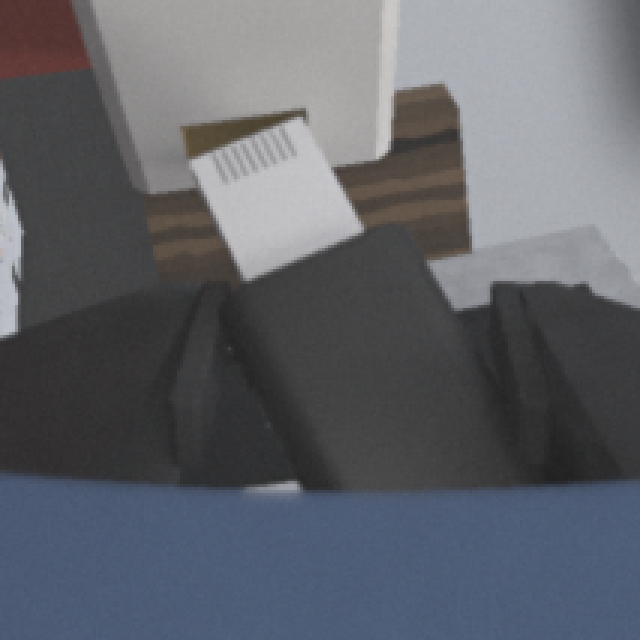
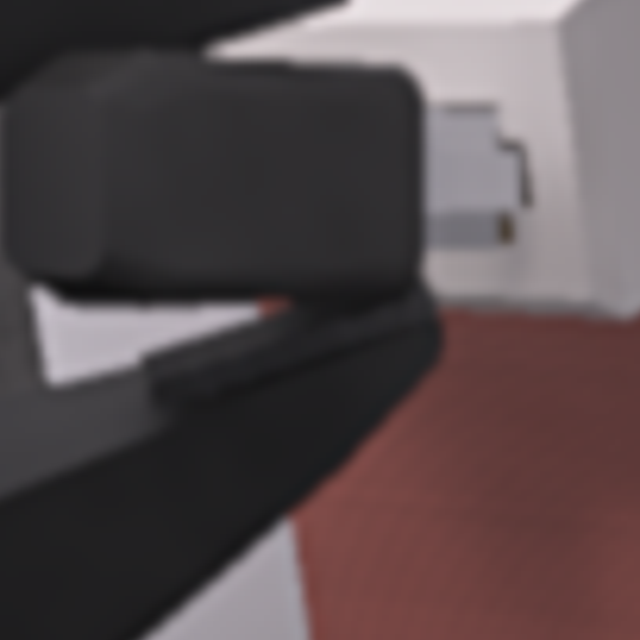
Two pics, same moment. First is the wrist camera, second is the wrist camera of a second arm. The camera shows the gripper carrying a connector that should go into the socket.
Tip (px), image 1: x=247, y=152
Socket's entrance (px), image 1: x=246, y=134
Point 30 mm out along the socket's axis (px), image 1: x=298, y=427
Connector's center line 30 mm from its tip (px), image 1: x=386, y=419
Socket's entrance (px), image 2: x=470, y=172
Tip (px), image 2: x=467, y=179
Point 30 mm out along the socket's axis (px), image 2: x=255, y=274
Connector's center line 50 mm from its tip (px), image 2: x=61, y=182
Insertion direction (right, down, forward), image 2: [0.60, -0.28, 0.75]
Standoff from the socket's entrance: 0.002 m
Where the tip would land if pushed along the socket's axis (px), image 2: x=478, y=174
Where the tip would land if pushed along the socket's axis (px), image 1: x=245, y=138
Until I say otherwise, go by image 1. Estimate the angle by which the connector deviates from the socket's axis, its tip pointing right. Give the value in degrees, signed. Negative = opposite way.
-15
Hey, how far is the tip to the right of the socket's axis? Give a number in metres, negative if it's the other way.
0.000
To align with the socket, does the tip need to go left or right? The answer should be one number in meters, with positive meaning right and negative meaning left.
0.000
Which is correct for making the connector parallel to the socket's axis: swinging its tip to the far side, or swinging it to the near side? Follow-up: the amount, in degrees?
0°
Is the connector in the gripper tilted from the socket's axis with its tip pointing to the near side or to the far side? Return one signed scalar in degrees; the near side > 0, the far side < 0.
0
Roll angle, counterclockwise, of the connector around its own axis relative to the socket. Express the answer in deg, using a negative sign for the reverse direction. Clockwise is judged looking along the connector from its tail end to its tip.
+1
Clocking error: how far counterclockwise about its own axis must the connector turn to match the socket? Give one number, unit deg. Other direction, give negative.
-1
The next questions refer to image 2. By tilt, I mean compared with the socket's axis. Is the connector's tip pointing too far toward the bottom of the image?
Yes
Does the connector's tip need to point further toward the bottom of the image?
No
